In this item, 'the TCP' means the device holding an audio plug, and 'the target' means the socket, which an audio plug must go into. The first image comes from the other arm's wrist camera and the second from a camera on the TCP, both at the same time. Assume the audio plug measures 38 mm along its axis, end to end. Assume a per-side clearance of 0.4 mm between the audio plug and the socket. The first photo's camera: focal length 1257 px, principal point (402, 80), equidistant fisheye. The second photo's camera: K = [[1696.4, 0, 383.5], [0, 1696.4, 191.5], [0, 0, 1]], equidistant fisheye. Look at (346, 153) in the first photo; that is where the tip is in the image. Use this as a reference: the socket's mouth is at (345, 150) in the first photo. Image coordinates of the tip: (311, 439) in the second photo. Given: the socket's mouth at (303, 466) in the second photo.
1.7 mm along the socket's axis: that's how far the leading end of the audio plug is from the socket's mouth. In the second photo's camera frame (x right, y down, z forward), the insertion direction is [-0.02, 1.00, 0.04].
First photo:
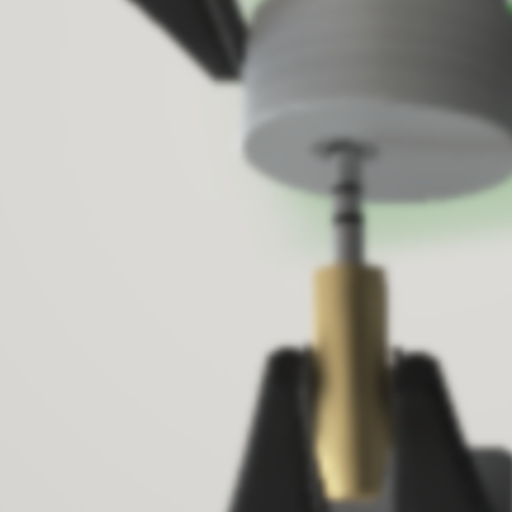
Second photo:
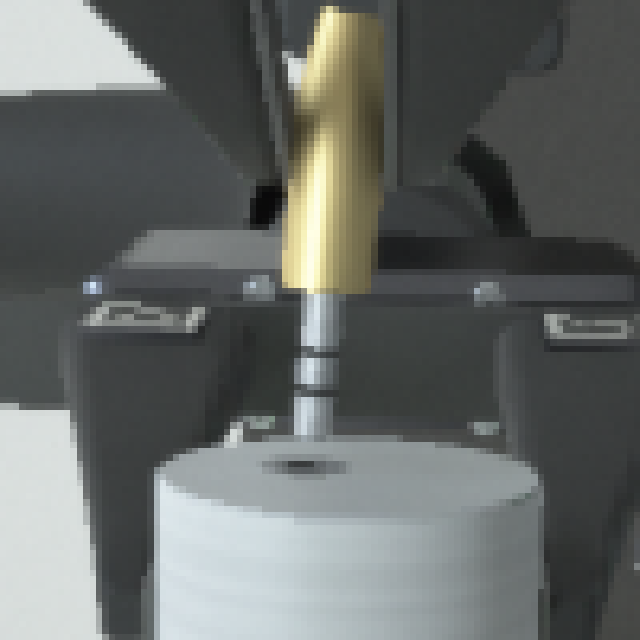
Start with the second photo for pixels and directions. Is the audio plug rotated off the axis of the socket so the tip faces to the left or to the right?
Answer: left

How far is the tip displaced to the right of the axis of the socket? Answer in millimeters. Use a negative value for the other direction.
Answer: +0.7

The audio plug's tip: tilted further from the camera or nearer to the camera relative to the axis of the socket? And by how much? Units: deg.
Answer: 0.5° further

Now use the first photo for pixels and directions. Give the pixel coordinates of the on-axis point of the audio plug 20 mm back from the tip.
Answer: (350, 326)

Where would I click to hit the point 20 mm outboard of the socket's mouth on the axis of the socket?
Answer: (335, 319)

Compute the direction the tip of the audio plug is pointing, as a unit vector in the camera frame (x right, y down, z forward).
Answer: [-0.04, -0.91, 0.41]

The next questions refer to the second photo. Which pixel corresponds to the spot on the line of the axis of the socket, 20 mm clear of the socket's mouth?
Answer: (307, 241)

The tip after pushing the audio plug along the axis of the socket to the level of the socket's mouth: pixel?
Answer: (311, 458)

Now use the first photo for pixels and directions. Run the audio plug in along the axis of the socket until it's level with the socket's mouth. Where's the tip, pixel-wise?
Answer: (347, 138)

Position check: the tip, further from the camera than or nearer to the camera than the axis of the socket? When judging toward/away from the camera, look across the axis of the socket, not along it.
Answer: nearer
